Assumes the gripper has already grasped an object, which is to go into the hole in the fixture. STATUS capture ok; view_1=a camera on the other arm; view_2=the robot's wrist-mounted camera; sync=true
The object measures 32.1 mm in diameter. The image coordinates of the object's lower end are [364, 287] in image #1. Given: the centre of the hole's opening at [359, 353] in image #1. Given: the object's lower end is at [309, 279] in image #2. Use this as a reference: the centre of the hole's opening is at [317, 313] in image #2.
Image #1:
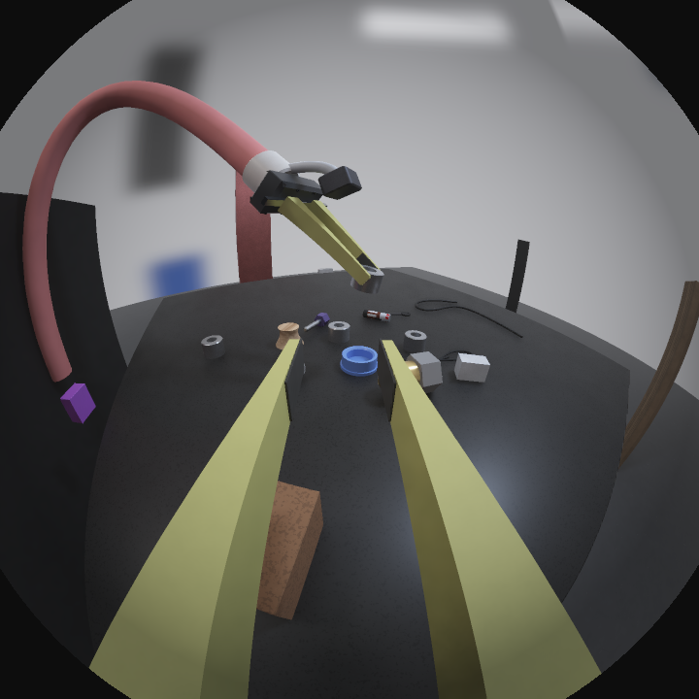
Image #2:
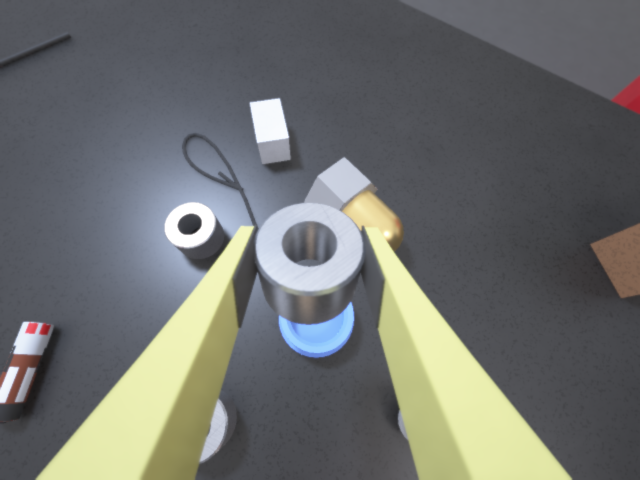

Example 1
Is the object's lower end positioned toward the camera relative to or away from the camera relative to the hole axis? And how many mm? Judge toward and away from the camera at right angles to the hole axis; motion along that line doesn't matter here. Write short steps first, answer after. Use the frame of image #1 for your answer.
Lower end at [364, 287], hole at [359, 353]
Gap along the axis ≈ 80.5 mm
Pushed straight in, it lands at [360, 352]
Its miss has a component of 1.8 px away from the camera
Scale that way ≈ 0.39 px/mm
Offset = 1.8 / 0.39 = 4.6 mm
=> 4.6 mm away

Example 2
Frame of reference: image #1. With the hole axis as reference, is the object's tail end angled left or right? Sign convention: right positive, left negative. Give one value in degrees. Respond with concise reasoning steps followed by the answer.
Lower end at [364, 287]
20 mm back along its center line: [369, 270]
If it were straight, that would be at [365, 270]
The difference has a component of 4.0 px right
At about 0.93 px/mm, that's 4.0 / 0.93 = 4.3 mm
Its tail end leans asin(4.3 / 20) = 12° that way, so its lower end points left
=> 12

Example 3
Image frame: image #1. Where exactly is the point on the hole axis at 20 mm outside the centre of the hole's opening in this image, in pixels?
[360, 338]

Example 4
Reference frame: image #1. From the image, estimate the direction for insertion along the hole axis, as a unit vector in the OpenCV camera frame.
[-0.03, 0.89, 0.46]

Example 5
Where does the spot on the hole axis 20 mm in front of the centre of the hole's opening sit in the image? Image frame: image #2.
[318, 308]

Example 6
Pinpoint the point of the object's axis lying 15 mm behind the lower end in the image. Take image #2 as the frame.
[309, 255]

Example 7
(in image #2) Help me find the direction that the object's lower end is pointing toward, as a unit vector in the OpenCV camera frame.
[-0.03, 0.58, 0.81]

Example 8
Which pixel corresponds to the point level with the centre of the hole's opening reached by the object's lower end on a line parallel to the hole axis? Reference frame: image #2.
[308, 314]
